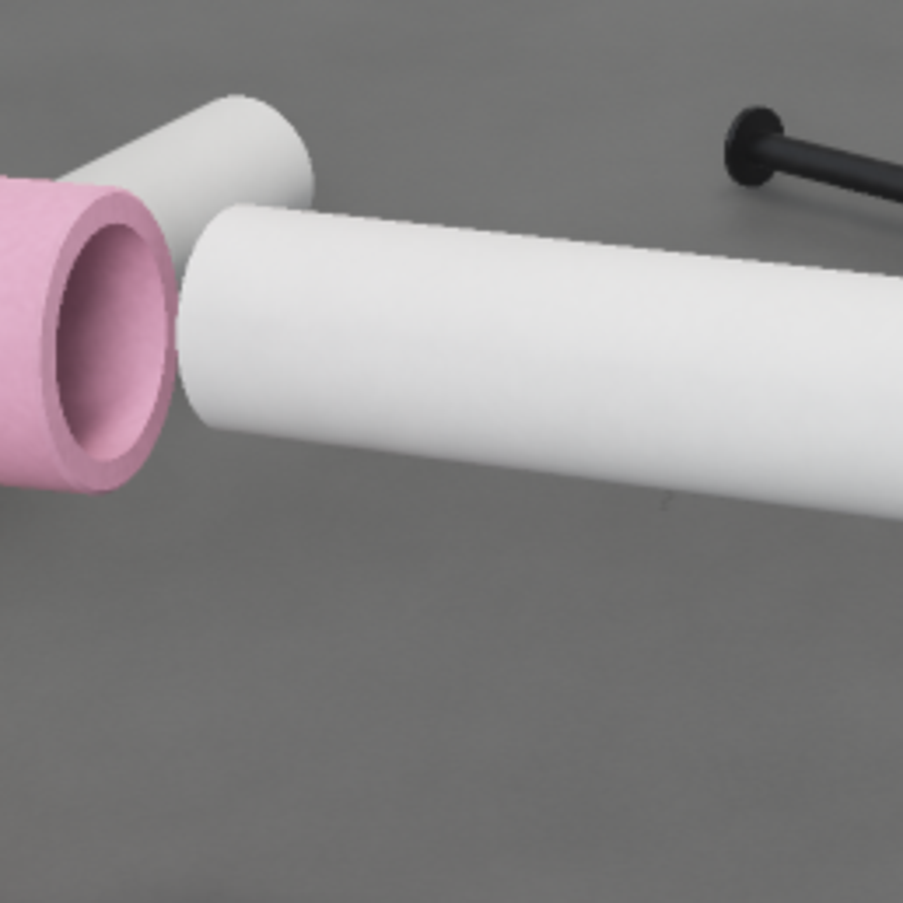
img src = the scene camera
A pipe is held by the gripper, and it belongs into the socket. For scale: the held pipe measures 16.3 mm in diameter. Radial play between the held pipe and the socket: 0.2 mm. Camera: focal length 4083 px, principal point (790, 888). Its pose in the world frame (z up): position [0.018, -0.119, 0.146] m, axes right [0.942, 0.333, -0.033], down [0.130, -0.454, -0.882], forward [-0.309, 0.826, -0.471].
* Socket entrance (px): (112, 342)
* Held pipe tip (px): (235, 318)
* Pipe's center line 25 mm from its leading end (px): (548, 356)
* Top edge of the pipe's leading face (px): (246, 205)
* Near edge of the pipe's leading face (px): (178, 312)
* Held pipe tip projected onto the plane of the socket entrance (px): (167, 312)
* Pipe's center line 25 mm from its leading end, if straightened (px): (558, 347)

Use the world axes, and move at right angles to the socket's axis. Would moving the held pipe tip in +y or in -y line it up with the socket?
-y

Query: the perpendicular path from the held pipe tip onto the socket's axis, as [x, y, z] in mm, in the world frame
[0.1, -8.5, 0.8]

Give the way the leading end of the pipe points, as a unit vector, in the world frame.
[-1.00, 0.05, 0.00]

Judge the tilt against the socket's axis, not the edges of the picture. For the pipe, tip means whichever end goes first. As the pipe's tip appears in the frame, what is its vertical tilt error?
Tip tilted up

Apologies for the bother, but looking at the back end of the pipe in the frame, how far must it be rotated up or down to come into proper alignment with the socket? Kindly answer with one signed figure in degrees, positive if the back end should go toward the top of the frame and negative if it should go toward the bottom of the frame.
+2°

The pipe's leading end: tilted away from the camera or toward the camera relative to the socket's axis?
Away

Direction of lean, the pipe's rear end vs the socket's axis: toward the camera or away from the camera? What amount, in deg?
4° toward

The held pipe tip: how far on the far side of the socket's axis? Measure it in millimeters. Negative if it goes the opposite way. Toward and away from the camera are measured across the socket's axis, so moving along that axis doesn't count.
8.2

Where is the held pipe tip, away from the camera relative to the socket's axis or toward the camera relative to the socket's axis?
Away

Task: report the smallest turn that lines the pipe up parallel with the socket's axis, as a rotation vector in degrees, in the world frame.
[0, 0, 4]
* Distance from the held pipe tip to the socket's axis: 8.6 mm
